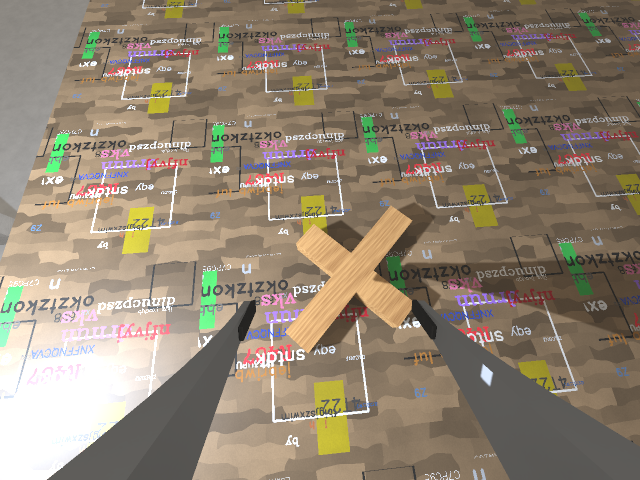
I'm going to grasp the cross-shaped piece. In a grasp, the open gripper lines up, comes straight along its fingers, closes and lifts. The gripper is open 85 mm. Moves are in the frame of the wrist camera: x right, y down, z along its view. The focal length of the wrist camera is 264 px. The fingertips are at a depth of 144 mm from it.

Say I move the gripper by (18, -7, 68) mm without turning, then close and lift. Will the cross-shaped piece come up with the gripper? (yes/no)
yes
